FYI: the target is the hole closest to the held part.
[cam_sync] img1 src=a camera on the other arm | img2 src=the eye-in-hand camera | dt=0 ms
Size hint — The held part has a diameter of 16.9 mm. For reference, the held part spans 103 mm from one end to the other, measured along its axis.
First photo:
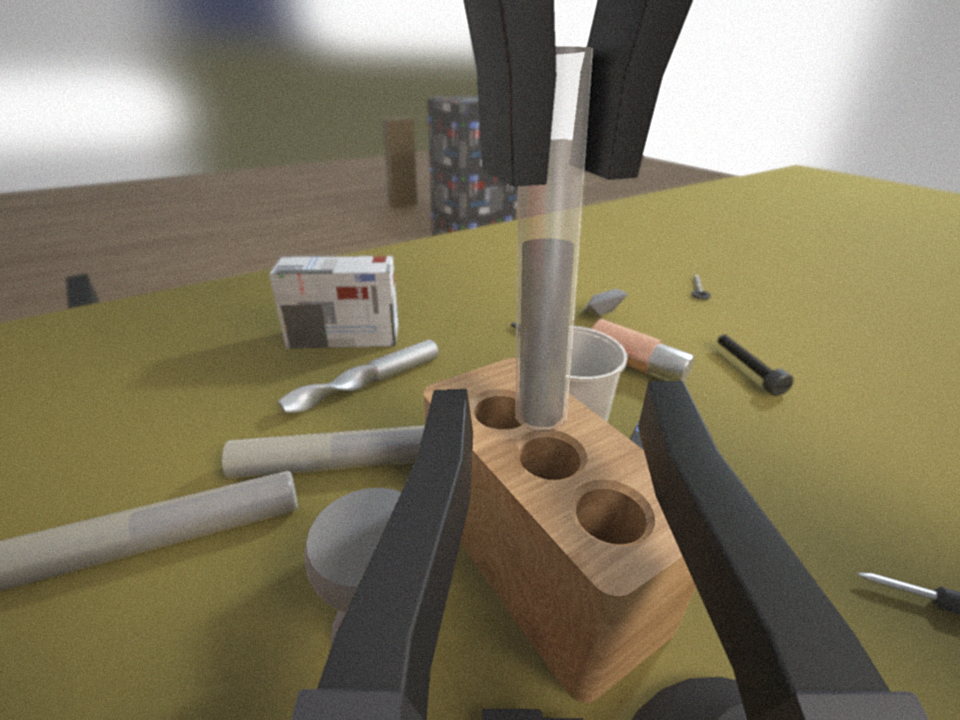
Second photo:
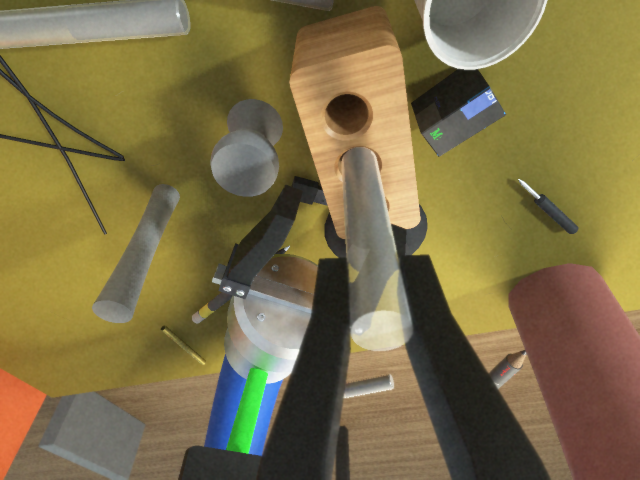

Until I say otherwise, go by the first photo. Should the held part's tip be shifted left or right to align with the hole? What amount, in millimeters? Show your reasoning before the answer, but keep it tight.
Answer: Tip at (540, 418), hole at (550, 453)
Gap along the axis ≈ 8.4 mm
Pushed straight in, it lands at (538, 437)
Its miss has a component of 13.5 px left
Scale that way ≈ 3.03 px/mm
Offset = 13.5 / 3.03 = 4.5 mm
Final answer: Right, 4.5 mm
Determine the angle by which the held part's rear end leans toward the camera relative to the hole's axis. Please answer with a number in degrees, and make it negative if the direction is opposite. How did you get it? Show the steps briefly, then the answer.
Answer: If it were straight, the held part would be seen about 51° from end-on
It's seen about 57° from end-on
Its rear end leans 57 - 51 = 6° away from the camera, so its tip points toward the camera
Final answer: -6
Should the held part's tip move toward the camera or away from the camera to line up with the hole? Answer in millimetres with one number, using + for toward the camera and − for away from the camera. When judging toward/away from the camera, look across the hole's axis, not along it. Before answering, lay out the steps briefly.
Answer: The first photo: tip at (540, 418), hole at (550, 453)
The second photo: tip at (359, 162), hole at (358, 166)
Let g be the gap along the axis, d the offset away from the first photo's camera, and s the offset to the right in the first photo
s ≈ -4.4 mm
In the first photo it looks 10.8 mm out along the axis: 0.74 g + 0.67 d + 0.01 s = 10.8
In the second photo it looks -2.0 mm out along the axis: 0.56 g - 0.65 d + 0.51 s = -2.0
Solving: g = 8.4 mm, d = 6.9 mm
Final answer: 6.9
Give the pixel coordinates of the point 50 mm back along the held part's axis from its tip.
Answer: (547, 269)
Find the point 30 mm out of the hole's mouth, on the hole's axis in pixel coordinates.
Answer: (560, 377)
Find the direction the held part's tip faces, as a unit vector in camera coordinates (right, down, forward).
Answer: [0.02, 0.89, 0.45]
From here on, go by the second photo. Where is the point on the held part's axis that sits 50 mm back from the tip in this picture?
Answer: (367, 222)
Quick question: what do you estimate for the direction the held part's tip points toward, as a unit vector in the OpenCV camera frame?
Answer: [0.03, -0.61, 0.79]
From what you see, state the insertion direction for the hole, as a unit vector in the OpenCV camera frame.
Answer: [0.02, -0.70, 0.71]
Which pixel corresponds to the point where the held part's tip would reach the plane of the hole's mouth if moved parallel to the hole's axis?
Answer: (358, 152)
